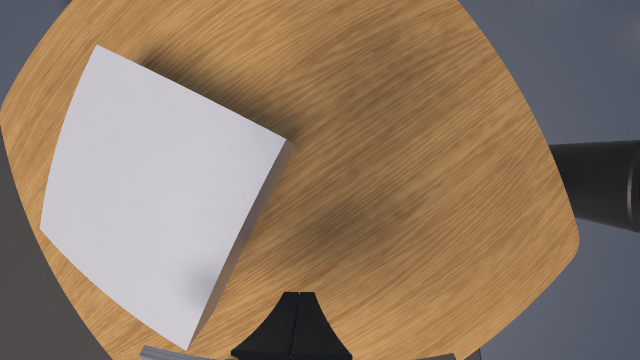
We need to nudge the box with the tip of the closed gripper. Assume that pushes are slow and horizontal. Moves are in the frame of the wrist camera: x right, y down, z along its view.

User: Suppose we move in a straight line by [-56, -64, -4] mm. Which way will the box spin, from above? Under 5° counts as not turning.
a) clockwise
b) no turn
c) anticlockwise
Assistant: c

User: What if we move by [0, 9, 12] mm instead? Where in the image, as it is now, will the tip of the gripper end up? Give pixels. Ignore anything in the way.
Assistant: [301, 303]

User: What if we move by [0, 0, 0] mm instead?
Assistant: [299, 297]

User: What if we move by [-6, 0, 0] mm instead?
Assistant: [286, 297]
